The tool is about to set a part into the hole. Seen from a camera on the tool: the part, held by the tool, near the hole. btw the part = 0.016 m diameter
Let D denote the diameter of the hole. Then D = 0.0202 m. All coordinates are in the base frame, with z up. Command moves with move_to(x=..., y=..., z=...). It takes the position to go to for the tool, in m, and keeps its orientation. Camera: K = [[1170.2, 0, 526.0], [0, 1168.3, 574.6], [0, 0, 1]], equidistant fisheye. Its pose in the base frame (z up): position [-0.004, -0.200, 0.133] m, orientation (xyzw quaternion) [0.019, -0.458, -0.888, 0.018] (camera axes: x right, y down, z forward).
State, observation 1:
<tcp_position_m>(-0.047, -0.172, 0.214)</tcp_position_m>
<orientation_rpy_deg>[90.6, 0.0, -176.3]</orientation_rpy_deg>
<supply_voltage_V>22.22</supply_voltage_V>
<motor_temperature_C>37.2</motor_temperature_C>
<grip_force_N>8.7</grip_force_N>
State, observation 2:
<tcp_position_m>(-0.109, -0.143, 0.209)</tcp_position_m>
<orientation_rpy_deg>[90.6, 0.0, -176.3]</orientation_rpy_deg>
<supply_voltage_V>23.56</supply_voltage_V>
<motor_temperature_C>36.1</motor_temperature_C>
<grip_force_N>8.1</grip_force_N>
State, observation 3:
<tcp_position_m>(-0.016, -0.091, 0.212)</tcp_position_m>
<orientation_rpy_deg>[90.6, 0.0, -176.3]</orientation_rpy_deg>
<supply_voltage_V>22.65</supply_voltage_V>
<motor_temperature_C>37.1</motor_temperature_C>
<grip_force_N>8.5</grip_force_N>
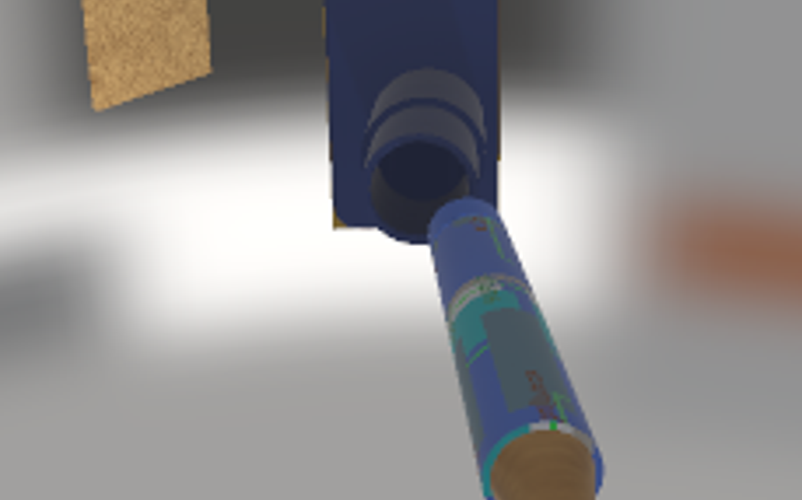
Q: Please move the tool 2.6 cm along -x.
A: move_to(x=-0.042, y=-0.091, z=0.212)

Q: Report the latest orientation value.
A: [90.6, 0.0, -176.3]

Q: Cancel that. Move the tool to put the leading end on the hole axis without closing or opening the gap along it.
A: move_to(x=-0.006, y=-0.091, z=0.203)

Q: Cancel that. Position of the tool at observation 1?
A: (-0.047, -0.172, 0.214)
